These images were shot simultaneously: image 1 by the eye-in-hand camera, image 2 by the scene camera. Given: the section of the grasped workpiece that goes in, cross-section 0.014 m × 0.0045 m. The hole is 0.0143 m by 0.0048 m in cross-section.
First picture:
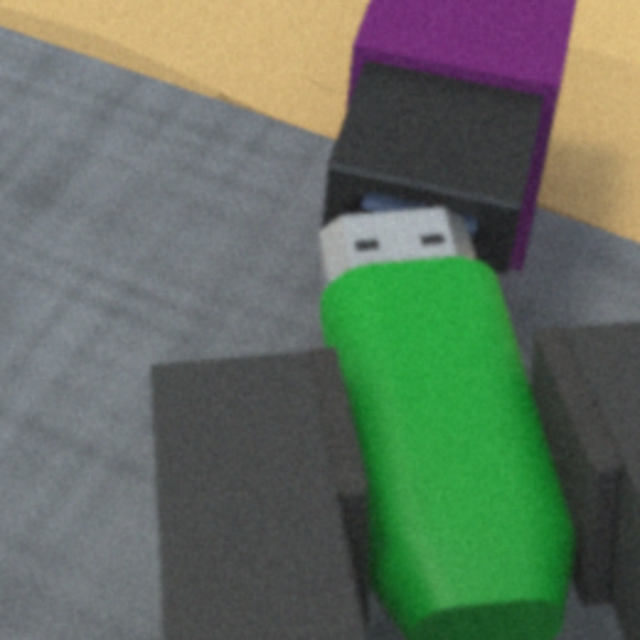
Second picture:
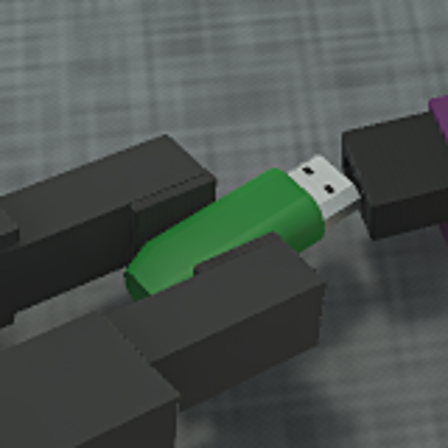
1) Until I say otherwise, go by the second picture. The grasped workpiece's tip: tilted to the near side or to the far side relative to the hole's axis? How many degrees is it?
13.4 deg to the far side
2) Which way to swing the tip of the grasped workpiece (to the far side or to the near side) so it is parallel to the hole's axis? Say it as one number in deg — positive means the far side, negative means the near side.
-13.4
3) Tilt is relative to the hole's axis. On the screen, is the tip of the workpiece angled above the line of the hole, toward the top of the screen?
Yes
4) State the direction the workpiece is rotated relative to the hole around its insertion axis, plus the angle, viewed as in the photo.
counterclockwise, 3.7°
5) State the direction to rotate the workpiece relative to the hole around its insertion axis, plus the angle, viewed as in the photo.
clockwise, 3.7°
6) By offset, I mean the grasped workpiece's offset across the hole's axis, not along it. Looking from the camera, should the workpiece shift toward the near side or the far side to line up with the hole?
Near side
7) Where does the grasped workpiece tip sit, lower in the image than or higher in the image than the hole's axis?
Higher
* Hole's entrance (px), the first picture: (417, 221)
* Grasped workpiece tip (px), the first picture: (391, 227)
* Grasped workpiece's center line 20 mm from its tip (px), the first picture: (430, 392)
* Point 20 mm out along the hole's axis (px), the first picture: (375, 373)
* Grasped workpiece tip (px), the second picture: (338, 177)
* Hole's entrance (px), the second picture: (355, 186)
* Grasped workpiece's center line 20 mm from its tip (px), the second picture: (248, 232)
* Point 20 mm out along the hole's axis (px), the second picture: (248, 212)
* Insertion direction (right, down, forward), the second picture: [0.92, -0.18, 0.34]
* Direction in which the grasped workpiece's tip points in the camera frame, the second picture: [0.73, -0.40, 0.56]
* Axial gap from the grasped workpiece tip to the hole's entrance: 2.7 mm
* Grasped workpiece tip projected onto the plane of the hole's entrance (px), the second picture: (352, 173)
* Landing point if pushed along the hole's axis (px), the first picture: (396, 208)
